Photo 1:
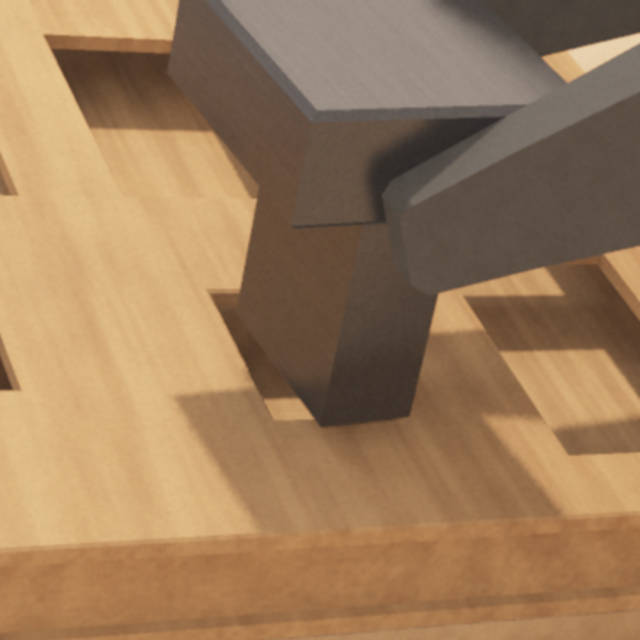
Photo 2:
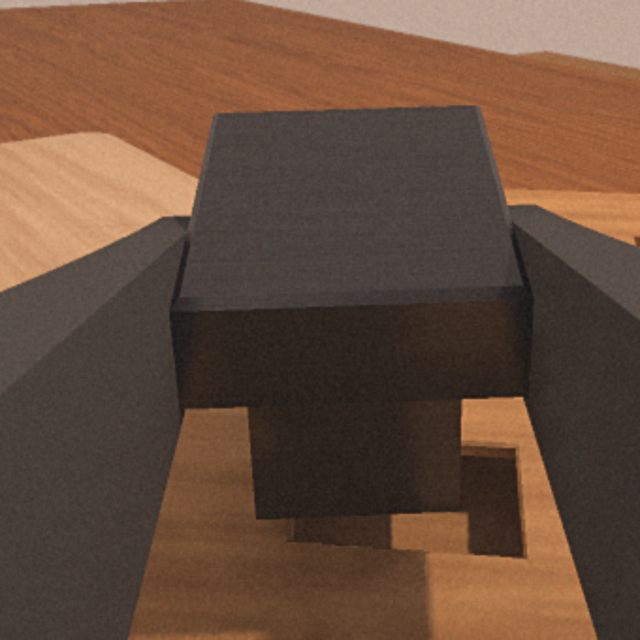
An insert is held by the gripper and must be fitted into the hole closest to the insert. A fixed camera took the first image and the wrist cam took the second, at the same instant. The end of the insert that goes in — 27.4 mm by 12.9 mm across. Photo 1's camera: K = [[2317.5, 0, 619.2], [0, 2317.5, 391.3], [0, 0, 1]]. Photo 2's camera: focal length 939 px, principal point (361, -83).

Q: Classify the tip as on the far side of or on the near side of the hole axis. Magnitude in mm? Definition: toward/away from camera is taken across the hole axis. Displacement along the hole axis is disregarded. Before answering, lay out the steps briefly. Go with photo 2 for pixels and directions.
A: Photo 2: tip at (356, 479), hole at (408, 490)
Photo 1: tip at (319, 371), hole at (300, 350)
Let g be the gap along the axis, d the offset away from photo 2's camera, and s the offset to the right in photo 2
s ≈ -7.2 mm
In photo 2 it looks 1.1 mm out along the axis: 0.63 g + 0.78 d + 0.03 s = 1.1
In photo 1 it looks -2.1 mm out along the axis: 0.85 g - 0.25 d + 0.46 s = -2.1
Solving: g = 1.6 mm, d = 0.4 mm
Answer: 0.4 mm to the far side
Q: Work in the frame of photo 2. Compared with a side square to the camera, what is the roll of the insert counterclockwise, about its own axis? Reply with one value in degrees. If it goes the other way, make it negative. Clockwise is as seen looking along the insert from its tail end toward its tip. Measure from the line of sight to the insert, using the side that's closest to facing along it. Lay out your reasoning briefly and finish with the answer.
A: Across its tip, its midline runs from (268, 482) to (445, 475)
Square to the camera, that would run from (268, 482) to (445, 475)
So it's rolled about 0°
Answer: 0
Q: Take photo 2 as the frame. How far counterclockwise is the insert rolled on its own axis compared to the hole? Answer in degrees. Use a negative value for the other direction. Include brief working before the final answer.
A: Across its tip, its midline runs from (268, 482) to (445, 475)
Matched to the hole, that would run from (269, 473) to (445, 485)
So it's rolled about 7° counterclockwise
Answer: 7
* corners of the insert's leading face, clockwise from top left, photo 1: (245, 324), (316, 318), (395, 420), (322, 428)
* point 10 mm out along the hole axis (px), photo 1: (313, 287)
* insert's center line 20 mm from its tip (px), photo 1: (346, 241)
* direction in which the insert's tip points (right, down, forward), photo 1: [-0.24, 0.83, 0.51]
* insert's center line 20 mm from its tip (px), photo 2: (353, 368)
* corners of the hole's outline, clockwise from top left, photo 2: (307, 432), (515, 446), (524, 556), (289, 538)
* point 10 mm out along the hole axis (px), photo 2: (408, 436)
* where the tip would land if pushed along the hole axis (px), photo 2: (357, 487)
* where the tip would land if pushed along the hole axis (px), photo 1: (317, 380)
